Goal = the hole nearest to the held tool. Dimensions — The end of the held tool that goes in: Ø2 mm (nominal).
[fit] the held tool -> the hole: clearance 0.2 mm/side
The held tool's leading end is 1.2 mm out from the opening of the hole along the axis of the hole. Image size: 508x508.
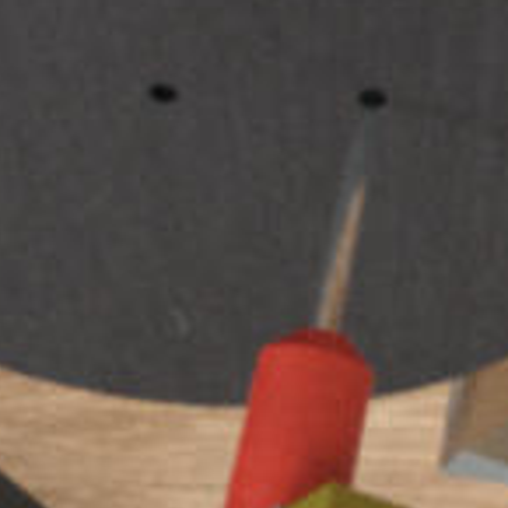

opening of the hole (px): (372, 98)
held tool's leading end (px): (372, 110)
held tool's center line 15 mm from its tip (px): (332, 295)
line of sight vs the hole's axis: 50.8°
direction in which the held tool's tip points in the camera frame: [0.22, -0.86, 0.46]
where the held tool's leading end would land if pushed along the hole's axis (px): (373, 98)

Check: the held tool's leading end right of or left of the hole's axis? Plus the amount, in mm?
0 mm

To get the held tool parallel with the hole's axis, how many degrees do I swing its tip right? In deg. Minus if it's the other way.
-8.3

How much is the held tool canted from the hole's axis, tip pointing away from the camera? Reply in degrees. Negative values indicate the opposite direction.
-11.3

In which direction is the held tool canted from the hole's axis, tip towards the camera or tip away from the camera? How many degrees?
11.3° towards
